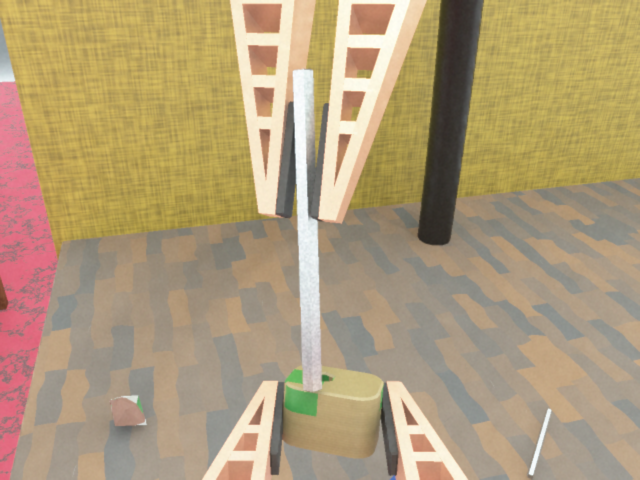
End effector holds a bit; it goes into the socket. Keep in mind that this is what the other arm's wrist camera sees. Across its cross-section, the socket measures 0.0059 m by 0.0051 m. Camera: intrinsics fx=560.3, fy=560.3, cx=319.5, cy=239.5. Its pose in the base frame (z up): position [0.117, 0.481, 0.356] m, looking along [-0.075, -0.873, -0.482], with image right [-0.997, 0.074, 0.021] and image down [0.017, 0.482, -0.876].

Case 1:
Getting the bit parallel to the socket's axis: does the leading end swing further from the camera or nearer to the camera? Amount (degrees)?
further, 1 degree
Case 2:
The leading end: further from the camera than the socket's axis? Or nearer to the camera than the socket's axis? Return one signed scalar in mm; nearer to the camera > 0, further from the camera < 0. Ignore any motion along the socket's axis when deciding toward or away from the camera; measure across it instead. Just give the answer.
10.8
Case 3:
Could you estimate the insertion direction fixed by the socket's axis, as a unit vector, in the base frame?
[0.07, 0.33, -0.94]
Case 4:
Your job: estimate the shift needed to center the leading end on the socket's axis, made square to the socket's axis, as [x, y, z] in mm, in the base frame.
[-3.5, -9.8, -3.7]
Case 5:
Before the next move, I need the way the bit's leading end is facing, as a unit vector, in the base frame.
[-0.02, 0.36, -0.93]
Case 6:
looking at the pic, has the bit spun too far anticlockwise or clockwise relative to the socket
anticlockwise
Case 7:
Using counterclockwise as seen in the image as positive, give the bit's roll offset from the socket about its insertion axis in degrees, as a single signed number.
19
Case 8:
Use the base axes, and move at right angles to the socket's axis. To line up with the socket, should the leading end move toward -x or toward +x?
-x
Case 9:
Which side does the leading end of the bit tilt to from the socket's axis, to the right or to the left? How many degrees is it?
right, 5 degrees
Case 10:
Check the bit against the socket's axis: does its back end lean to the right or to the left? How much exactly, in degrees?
left, 5 degrees
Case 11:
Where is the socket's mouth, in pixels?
(322, 376)
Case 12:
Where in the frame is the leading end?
(312, 388)
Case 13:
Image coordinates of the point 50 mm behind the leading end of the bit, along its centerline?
(306, 186)
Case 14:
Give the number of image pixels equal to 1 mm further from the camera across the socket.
1.5
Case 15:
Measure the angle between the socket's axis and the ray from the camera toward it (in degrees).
67 degrees
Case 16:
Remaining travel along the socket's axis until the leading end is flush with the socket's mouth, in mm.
1.2 mm
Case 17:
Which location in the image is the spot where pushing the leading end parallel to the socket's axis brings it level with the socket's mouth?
(312, 393)
